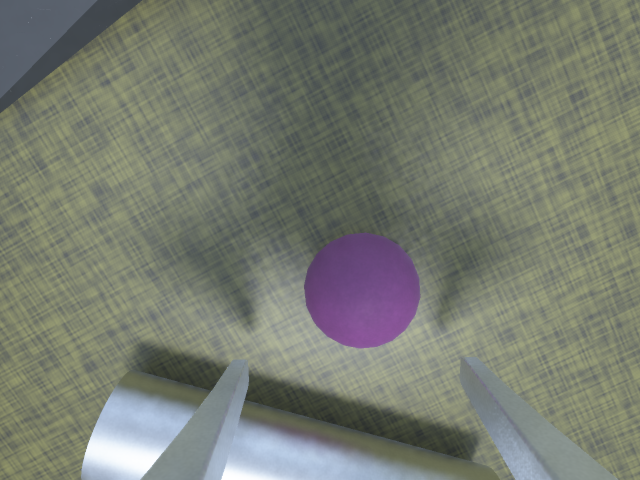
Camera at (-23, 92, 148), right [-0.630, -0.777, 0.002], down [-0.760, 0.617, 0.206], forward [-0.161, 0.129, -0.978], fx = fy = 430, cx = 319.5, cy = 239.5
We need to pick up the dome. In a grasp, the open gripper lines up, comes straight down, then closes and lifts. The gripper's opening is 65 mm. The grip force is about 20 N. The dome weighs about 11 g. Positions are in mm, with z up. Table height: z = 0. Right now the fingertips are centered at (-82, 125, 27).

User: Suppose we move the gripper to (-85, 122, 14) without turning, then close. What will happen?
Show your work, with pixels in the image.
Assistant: Open fingertips: (270, 353) and (463, 351)
Their height above the table: 14 mm
Way in: clear.
The fingers overlap it by 2 mm from their tips.
They only catch its edge, so the first finger pushes it aside.
Answer: A finger catches its edge, and pushes it aside.
